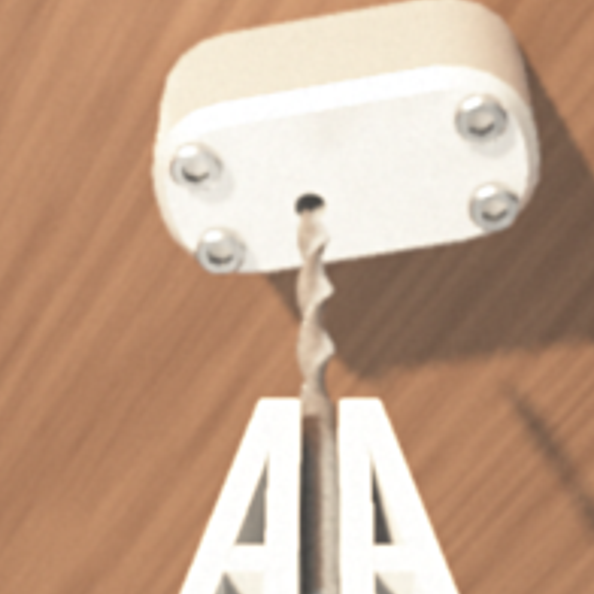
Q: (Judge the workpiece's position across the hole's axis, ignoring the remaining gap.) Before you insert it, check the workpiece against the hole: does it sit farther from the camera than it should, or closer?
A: Closer
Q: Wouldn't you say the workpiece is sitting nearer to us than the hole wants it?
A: Yes
